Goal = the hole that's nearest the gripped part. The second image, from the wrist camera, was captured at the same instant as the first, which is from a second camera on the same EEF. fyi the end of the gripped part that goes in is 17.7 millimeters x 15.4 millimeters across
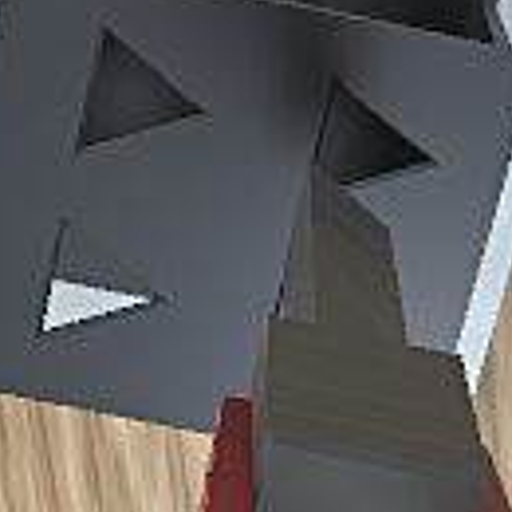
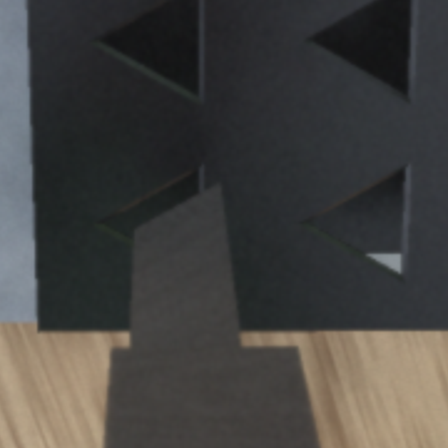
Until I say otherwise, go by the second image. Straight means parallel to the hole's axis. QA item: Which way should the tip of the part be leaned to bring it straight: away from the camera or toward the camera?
The tip should be leaned 4° away from the camera.
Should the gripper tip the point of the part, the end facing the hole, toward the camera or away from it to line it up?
Away from it
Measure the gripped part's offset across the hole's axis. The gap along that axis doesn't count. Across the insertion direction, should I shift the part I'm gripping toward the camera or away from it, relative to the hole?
I should shift it away from the camera.
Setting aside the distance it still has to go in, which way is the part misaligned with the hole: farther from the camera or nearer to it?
Nearer
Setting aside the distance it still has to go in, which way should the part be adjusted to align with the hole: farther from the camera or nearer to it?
Farther
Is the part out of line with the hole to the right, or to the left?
right
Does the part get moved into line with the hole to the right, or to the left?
left
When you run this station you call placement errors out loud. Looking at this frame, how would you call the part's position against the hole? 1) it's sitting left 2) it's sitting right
2
